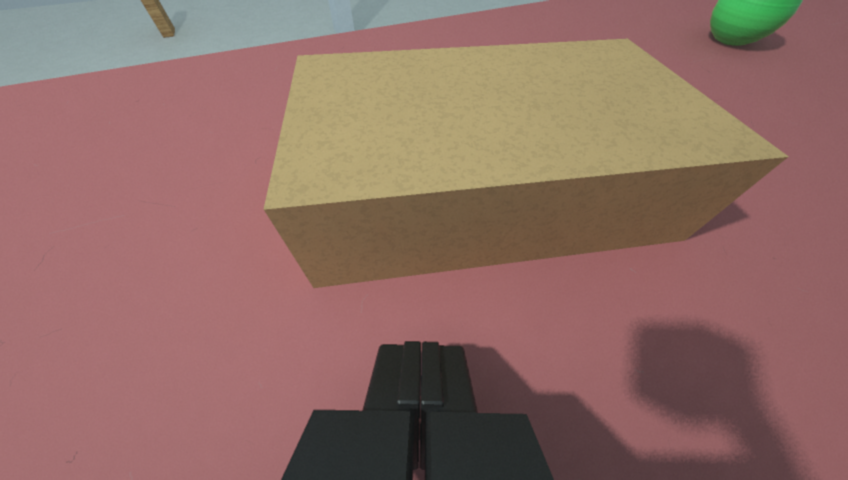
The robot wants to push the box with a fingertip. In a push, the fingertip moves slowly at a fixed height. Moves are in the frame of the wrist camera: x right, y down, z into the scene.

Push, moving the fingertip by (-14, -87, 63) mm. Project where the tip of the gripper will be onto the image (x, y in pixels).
(397, 167)

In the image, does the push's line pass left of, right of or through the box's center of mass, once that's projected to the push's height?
Left of it

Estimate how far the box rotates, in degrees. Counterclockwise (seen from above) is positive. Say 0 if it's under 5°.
-29

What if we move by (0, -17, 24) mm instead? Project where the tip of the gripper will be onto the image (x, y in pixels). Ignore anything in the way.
(421, 306)
